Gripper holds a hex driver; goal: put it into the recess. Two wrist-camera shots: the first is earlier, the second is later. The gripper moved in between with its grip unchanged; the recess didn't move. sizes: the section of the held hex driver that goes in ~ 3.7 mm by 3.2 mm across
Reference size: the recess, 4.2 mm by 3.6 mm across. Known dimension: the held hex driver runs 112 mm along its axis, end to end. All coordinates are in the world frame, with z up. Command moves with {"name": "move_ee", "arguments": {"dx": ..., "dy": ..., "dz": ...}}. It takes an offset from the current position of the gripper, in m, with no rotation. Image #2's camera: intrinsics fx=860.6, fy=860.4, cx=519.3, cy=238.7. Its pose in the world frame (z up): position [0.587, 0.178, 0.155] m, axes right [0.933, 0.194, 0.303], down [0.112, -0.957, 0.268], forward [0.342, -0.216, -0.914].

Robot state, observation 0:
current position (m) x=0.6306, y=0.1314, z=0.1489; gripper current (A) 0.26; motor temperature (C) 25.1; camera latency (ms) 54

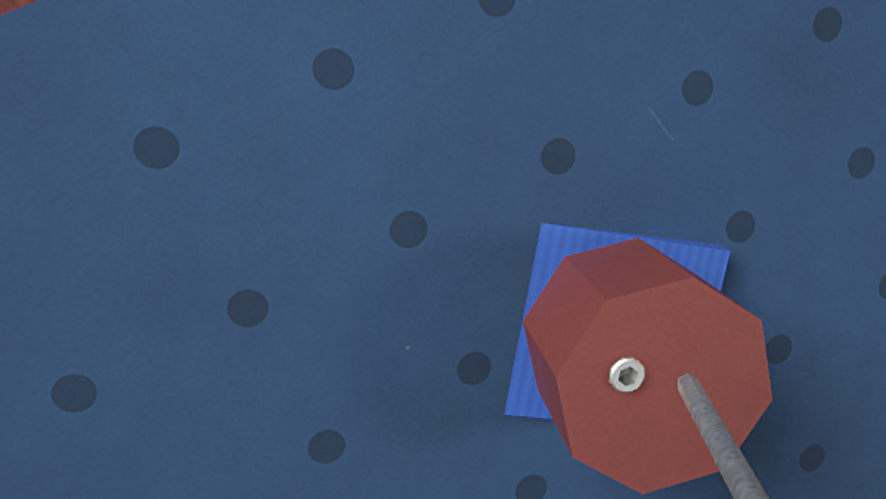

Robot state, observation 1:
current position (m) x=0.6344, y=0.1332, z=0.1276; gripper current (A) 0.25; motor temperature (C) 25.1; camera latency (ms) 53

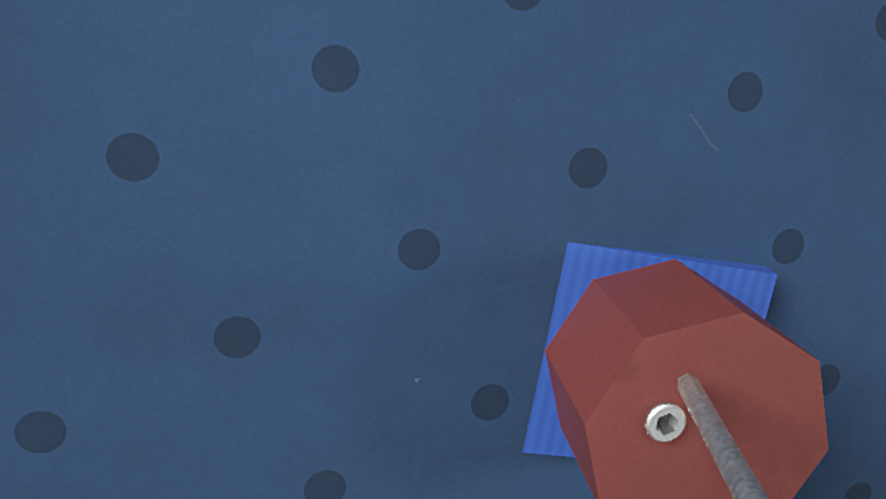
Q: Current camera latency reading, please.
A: 53 ms
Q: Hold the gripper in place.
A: {"name": "move_ee", "arguments": {"dx": 0.0000, "dy": 0.0000, "dz": 0.0000}}
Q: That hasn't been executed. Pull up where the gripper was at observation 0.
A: x=0.6306, y=0.1314, z=0.1489
